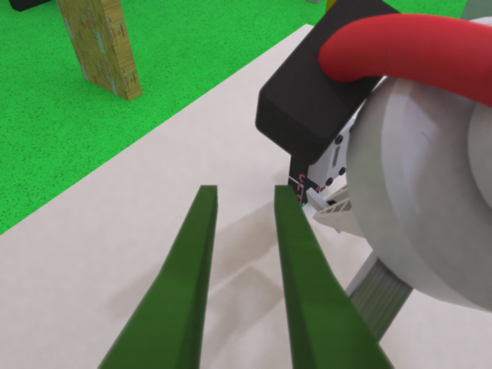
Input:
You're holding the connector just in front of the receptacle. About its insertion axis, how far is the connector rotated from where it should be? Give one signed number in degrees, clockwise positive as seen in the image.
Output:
-22°

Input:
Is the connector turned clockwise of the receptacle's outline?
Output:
No.

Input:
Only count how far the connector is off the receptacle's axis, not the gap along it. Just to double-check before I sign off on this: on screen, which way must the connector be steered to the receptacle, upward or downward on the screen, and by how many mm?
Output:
Upward, 29.2 mm

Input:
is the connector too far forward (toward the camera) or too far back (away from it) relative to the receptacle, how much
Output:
too far forward, 4.3 mm

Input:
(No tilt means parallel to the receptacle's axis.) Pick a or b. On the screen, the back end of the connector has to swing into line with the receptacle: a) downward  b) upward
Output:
b
